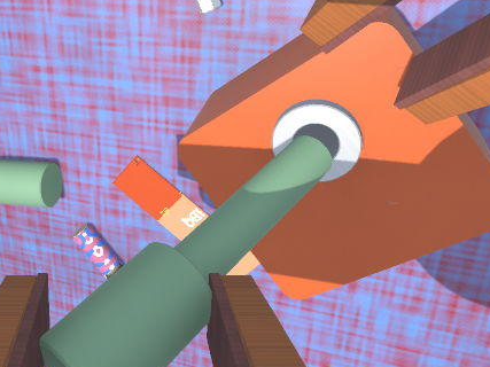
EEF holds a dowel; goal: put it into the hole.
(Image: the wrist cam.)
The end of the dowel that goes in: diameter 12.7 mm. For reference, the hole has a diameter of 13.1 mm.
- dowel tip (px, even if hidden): (313, 152)
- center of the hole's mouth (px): (315, 144)
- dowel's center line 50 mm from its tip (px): (199, 261)
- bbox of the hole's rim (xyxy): [292, 124, 338, 164]
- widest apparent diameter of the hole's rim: 47 px
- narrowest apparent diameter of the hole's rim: 40 px
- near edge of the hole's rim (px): (318, 124)
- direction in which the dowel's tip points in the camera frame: [0.71, -0.49, 0.51]
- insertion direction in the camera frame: [0.35, -0.39, 0.85]
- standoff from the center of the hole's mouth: 7.7 mm
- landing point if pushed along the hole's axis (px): (315, 141)
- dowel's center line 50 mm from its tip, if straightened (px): (299, 257)
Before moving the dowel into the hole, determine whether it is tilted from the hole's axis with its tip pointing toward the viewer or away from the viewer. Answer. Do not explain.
toward
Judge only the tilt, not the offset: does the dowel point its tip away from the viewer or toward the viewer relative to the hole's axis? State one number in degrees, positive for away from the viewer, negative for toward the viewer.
-14.4
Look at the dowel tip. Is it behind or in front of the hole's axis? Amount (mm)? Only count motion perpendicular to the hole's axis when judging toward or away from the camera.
in front, 1.0 mm
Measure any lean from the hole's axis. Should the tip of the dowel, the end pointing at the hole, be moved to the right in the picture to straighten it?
No
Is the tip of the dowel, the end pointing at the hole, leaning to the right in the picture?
Yes
